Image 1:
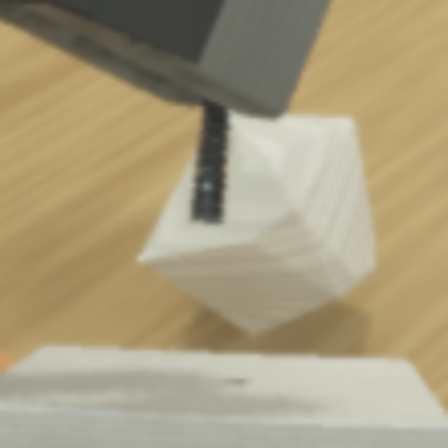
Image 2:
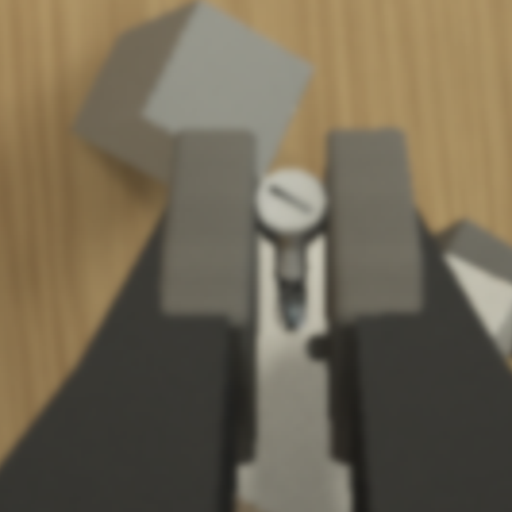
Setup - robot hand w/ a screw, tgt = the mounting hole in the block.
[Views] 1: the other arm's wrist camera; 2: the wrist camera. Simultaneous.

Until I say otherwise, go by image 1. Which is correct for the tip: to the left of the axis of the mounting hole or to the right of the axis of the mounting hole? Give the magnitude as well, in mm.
2.2 mm left

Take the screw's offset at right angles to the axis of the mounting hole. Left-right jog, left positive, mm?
-2.2 mm

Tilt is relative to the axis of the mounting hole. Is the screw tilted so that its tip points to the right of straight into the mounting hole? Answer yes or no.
no

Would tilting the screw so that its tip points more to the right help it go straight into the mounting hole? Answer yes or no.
yes

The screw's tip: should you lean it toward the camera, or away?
toward

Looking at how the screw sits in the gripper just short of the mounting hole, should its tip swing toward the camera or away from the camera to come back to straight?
Its tip should swing 6.2° toward the camera.

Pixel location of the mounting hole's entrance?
x=228, y=381

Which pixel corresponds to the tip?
x=206, y=222

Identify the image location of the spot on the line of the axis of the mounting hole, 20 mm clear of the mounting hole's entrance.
x=237, y=125

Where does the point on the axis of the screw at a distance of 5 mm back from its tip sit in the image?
x=212, y=159

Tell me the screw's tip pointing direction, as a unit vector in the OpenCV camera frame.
[-0.09, 0.99, 0.09]

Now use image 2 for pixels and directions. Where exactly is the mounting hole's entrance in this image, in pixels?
x=319, y=346

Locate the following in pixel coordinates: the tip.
x=291, y=319

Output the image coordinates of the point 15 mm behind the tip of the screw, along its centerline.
x=291, y=252

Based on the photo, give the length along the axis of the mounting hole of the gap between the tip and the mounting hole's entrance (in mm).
12.4

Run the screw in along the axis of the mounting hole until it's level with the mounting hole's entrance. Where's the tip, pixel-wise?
x=306, y=363

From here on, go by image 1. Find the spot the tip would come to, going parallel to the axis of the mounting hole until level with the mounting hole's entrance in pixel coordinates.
x=200, y=379
